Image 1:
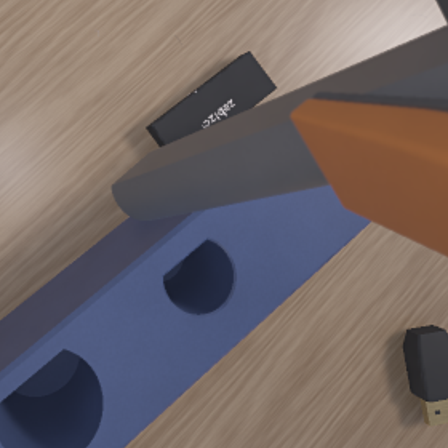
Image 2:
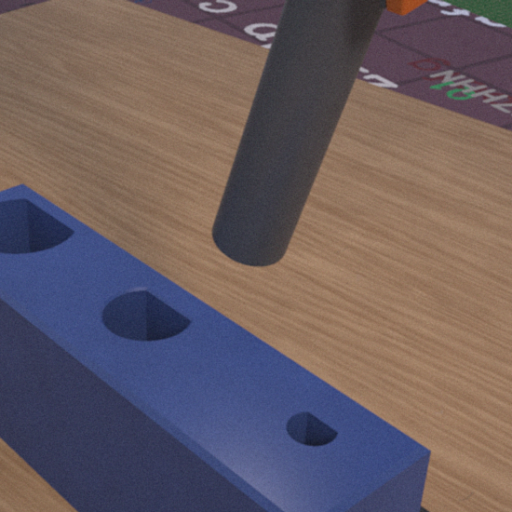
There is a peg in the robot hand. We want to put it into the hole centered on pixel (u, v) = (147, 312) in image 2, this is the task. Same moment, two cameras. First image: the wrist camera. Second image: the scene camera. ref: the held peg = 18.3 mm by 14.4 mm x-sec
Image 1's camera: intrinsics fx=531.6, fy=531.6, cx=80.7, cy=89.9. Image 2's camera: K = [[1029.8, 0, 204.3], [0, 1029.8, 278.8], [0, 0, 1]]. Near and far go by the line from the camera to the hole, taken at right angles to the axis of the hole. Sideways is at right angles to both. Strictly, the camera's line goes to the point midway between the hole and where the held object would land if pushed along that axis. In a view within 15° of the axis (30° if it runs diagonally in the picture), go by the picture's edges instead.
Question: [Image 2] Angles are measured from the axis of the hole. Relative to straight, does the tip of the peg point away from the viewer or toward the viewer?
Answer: away

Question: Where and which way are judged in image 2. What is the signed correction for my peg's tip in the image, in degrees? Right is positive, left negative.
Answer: 12°

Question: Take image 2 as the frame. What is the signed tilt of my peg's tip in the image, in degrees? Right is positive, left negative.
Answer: -12°

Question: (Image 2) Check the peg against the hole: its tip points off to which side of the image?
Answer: Left

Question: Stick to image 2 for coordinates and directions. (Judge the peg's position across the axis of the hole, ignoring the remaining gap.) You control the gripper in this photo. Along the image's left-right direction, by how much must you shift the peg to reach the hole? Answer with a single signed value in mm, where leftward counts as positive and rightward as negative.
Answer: +23.1 mm

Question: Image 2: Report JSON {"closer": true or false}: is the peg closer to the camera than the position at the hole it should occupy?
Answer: {"closer": false}

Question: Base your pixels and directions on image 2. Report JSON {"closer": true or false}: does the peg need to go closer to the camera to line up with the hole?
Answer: {"closer": true}

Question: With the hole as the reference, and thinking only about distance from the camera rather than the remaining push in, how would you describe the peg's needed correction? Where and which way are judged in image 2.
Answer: Closer to the camera
